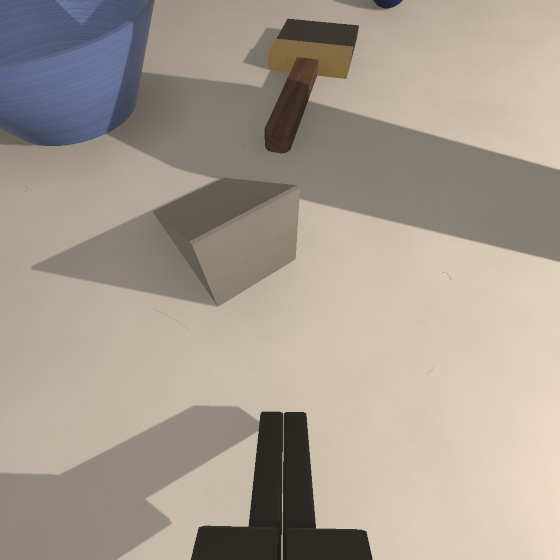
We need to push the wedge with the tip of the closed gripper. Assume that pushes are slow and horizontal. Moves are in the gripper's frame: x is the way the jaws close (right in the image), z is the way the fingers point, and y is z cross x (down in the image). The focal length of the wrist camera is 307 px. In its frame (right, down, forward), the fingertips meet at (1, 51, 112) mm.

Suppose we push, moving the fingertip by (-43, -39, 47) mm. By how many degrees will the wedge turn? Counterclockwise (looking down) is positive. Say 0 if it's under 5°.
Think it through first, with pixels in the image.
The push goes from (283, 419) to (194, 276).
In the image, it goes mostly up.
The center of mass is at (226, 228). Projected to the push's height, it's at (228, 234).
The push's line passes left of the center of mass.
Pushing up, left of the center of mass, turns it clockwise.
Answer: -15

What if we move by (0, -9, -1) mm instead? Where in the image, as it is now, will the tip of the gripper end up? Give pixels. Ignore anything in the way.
(283, 402)

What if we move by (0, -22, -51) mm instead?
(282, 531)

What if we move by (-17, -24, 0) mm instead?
(234, 363)

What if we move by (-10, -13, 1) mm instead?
(257, 388)
